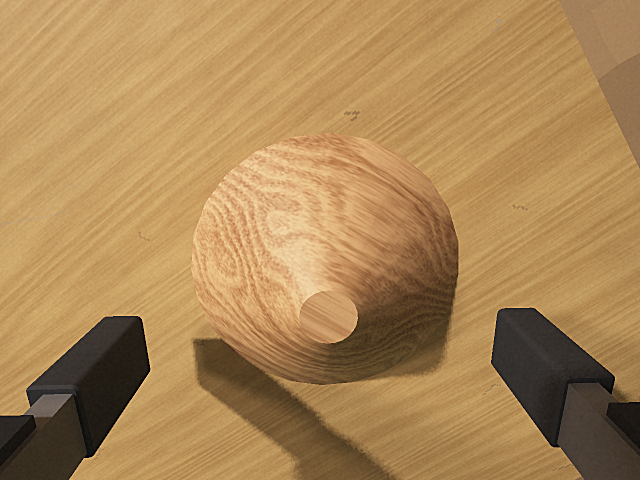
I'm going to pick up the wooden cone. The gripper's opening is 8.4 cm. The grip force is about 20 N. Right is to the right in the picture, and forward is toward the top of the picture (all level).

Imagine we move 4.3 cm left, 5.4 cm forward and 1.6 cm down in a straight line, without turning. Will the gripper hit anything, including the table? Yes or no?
Yes
